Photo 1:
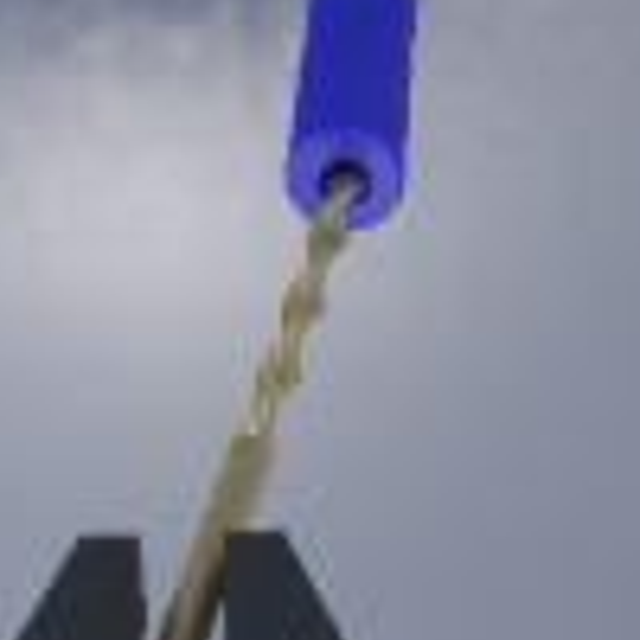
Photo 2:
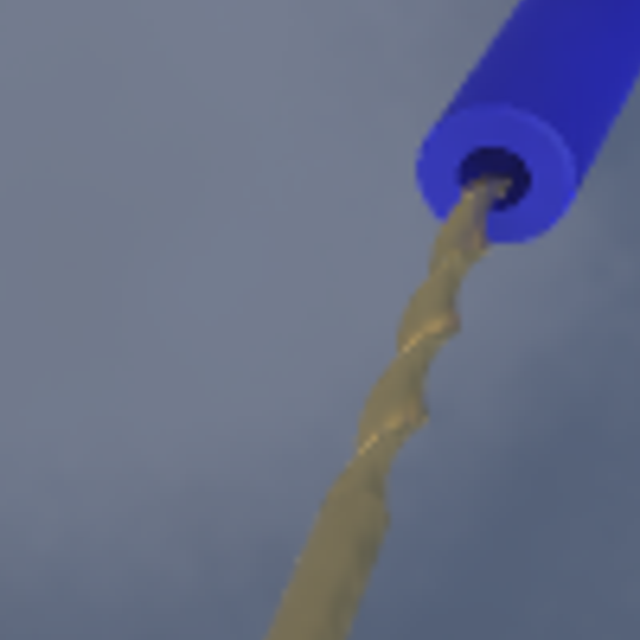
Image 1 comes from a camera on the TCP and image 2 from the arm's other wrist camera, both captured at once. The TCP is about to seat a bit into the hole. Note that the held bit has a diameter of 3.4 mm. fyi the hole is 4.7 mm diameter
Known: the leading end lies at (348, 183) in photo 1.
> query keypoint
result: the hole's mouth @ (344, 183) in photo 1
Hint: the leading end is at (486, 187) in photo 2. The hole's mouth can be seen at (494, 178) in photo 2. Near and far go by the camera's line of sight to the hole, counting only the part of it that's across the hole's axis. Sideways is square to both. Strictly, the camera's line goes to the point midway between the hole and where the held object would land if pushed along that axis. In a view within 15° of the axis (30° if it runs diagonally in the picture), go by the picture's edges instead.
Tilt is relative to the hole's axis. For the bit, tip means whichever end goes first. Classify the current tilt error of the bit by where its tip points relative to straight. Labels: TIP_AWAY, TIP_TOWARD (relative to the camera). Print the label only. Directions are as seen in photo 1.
TIP_TOWARD
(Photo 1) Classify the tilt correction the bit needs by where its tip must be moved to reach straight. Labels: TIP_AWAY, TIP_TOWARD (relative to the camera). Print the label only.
TIP_AWAY
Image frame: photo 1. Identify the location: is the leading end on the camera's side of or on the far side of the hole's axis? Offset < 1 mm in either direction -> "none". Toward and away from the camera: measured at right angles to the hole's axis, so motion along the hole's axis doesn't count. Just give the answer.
none
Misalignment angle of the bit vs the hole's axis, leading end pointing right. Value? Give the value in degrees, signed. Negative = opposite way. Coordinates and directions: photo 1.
9
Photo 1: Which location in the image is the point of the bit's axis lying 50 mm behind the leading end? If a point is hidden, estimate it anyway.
(190, 620)
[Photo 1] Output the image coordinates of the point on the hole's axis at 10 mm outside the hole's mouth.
(337, 250)
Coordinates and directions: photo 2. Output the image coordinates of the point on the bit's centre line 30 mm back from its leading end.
(367, 485)
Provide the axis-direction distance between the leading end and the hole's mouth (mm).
0.5 mm
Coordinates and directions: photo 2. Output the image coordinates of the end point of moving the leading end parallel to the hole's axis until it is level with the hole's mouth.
(488, 183)
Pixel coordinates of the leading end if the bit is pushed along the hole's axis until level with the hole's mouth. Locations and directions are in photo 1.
(349, 180)
